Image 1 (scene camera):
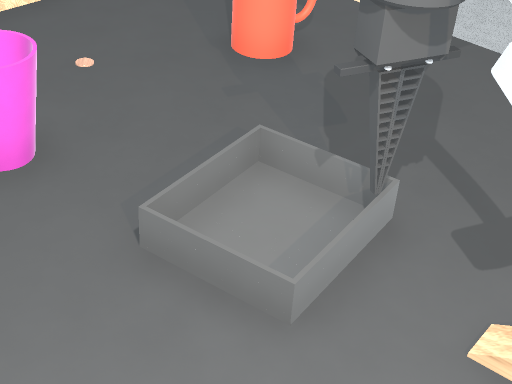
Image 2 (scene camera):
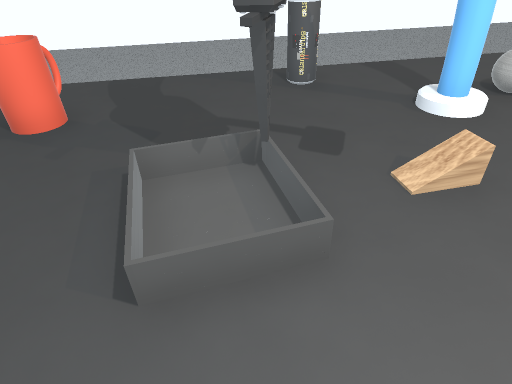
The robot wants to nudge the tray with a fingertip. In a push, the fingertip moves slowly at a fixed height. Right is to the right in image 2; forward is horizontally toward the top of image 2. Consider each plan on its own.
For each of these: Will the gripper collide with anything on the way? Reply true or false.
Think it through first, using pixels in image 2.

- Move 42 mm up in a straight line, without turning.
Path of the gripper's tip: [264, 140] to [264, 98]
Height above the table: 38 mm to 80 mm
Nothing is in the way.
Answer: false

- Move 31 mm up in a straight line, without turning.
Path of the gripper's tip: [264, 140] to [264, 110]
Height above the table: 38 mm to 69 mm
Nothing is in the way.
Answer: false
